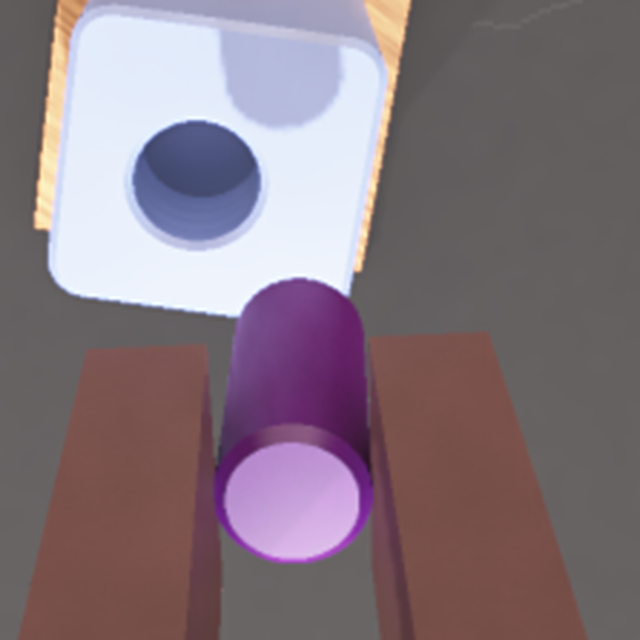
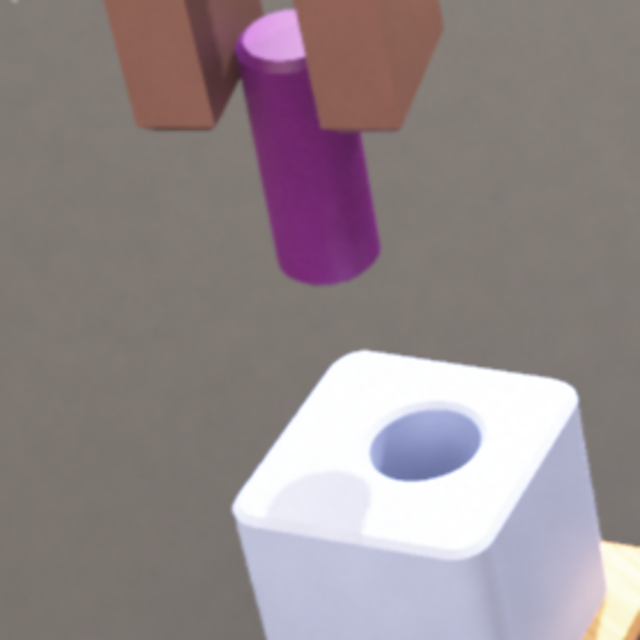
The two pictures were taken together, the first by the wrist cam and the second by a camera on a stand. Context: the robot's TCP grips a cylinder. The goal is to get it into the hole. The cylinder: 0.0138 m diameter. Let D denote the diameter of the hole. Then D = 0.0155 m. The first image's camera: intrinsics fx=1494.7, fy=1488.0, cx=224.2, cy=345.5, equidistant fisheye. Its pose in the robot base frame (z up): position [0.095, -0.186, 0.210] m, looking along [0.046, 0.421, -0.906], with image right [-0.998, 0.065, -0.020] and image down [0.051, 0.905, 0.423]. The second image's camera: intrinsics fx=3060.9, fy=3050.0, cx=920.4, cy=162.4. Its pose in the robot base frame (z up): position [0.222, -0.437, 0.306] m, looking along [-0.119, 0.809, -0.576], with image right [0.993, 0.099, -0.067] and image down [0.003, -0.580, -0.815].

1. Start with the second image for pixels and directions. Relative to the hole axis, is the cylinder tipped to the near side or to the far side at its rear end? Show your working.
If it were straight, the cylinder would be seen about 55° from end-on
It's seen about 52° from end-on
Its rear end leans 55 - 52 = 3° to the near side, so its tip points to the far side
Answer: Near side
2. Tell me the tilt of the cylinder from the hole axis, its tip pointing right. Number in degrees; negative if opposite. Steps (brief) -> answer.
Tip at (330, 259)
30 mm back along its center line: (296, 77)
If it were straight, that would be at (288, 74)
The difference has a component of 6.7 px right
At about 7.92 px/mm, that's 6.7 / 7.92 = 0.8 mm
Its rear end leans asin(0.8 / 30) = 2° that way, so its tip points left
Answer: -2
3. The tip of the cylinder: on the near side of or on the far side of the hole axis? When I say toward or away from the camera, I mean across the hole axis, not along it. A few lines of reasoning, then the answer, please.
The second image: tip at (330, 259), hole at (423, 440)
The first image: tip at (299, 333), hole at (196, 183)
Let g be the gap along the axis, d the offset away from the second image's camera, and s the offset to the right in the second image
s ≈ -7.0 mm
In the second image it looks 26.5 mm out along the axis: 0.78 g + 0.63 d + 0.01 s = 26.5
In the first image it looks 14.6 mm out along the axis: 0.32 g + 0.8 d + 0.5 s = 14.6
Solving: g = 23.3 mm, d = 13.3 mm
Answer: Far side
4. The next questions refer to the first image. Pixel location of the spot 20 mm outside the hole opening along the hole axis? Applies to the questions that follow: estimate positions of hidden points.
(189, 243)
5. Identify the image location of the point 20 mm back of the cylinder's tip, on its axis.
(296, 415)
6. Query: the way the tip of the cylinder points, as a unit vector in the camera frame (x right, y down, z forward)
[0.06, -0.40, 0.91]
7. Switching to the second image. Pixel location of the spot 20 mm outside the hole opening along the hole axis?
(399, 325)
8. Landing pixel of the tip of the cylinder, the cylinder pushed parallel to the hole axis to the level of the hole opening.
(360, 394)
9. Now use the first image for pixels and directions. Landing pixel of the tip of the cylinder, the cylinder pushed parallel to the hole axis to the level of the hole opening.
(294, 252)
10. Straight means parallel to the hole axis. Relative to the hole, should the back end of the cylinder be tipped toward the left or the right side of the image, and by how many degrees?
Toward the right side, 2 degrees
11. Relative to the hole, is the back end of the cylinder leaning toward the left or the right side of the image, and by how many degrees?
Toward the left side, 2 degrees
